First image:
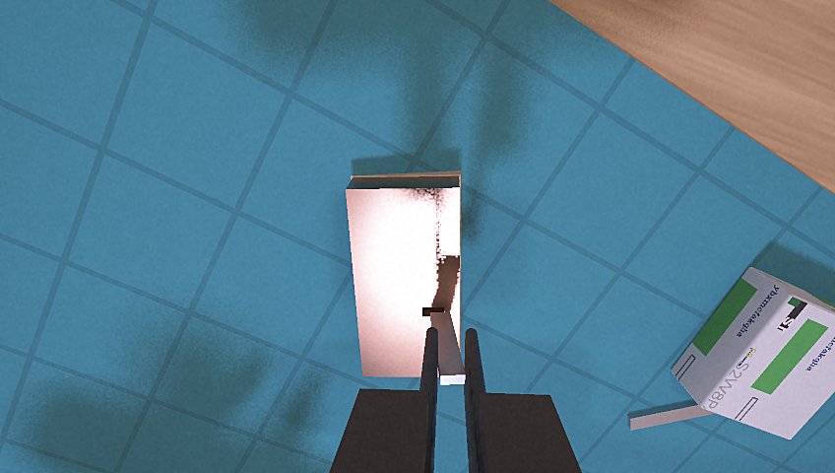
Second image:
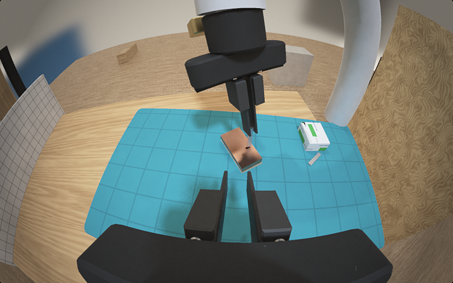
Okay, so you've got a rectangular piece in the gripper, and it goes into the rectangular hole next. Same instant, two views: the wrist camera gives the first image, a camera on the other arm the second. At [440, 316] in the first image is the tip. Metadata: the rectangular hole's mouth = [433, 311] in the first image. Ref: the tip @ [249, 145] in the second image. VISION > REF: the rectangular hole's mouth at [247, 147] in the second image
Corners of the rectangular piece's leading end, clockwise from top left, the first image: [430, 312], [450, 311], [450, 319], [430, 320]
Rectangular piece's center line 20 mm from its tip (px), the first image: [446, 344]
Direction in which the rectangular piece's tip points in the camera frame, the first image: [-0.05, -0.31, 0.95]
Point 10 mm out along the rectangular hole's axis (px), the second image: [247, 144]
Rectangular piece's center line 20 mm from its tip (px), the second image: [250, 137]
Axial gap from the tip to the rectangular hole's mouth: 3 mm
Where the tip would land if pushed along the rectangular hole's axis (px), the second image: [249, 146]
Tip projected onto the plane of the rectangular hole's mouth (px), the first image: [440, 311]
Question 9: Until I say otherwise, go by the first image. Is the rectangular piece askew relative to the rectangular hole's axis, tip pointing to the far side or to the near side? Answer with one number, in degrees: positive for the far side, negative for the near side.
5
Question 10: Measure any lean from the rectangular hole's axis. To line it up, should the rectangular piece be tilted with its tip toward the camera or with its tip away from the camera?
Tilt it 5° with its tip toward the camera.
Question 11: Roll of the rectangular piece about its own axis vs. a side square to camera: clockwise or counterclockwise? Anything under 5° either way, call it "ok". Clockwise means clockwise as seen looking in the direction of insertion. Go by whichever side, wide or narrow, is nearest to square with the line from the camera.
Clockwise
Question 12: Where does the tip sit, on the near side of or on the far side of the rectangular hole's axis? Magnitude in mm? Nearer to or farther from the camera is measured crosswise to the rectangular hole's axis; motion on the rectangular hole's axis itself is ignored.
0 mm
